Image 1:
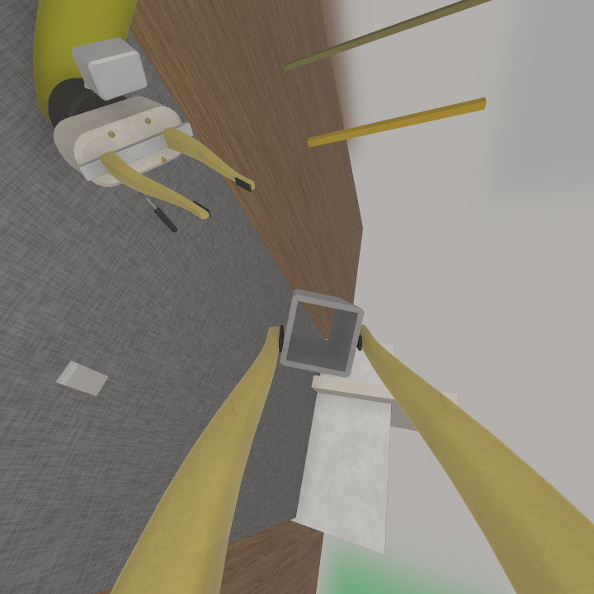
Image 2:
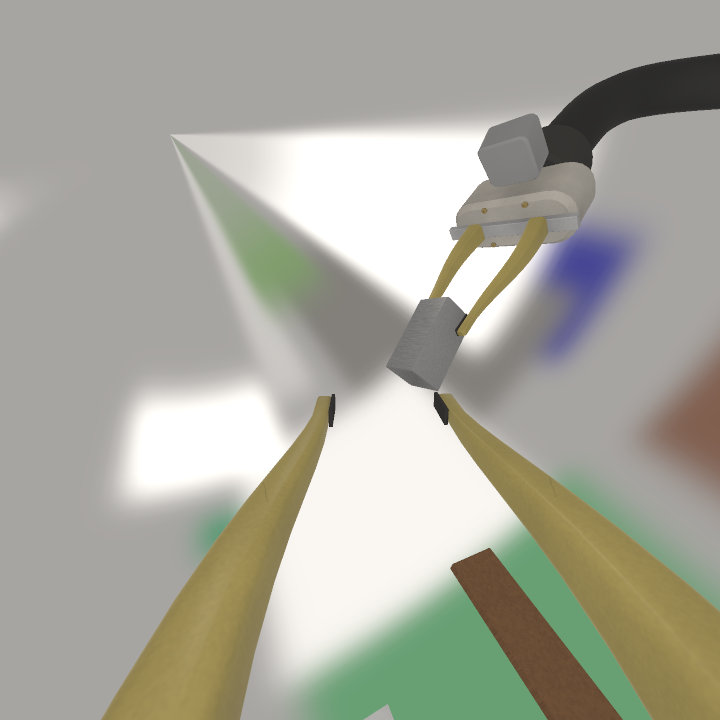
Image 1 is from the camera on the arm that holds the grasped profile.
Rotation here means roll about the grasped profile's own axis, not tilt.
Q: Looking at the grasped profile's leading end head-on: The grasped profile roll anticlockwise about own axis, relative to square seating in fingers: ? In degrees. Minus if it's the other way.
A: 12.7
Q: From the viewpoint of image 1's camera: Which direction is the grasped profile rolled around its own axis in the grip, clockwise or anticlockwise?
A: clockwise
